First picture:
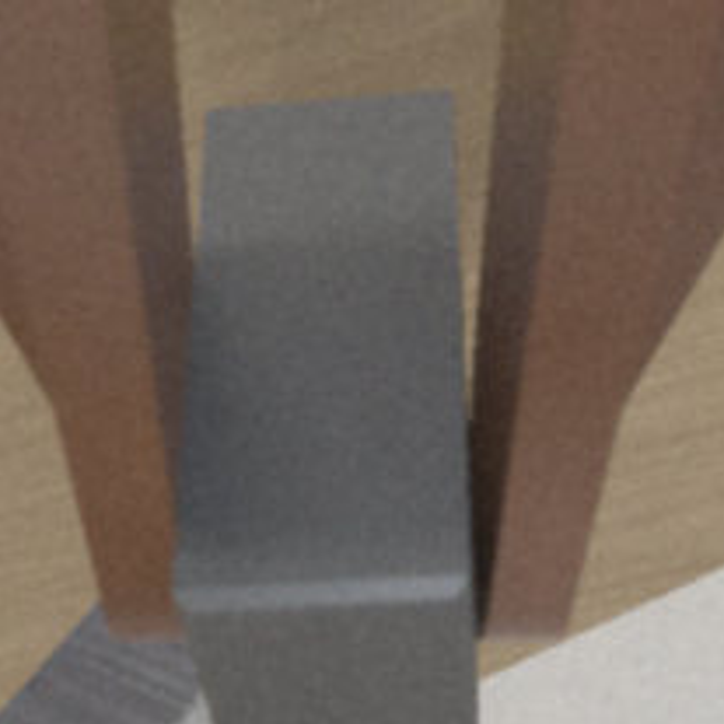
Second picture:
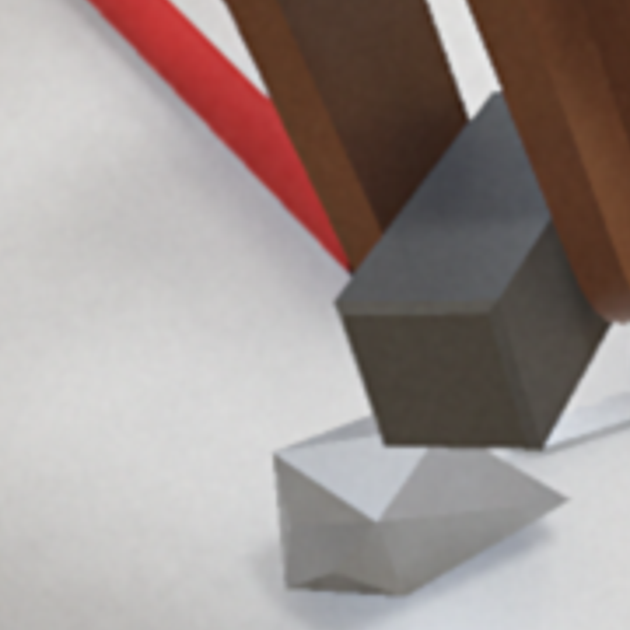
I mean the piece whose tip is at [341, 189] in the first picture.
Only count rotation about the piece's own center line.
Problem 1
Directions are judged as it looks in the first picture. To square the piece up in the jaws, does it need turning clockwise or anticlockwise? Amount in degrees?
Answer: clockwise, 5.9°
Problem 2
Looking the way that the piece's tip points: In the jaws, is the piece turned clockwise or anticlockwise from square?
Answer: anticlockwise
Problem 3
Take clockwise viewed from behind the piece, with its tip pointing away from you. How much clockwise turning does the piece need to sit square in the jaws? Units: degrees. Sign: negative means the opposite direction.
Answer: 5.9
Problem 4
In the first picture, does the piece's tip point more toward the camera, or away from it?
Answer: away
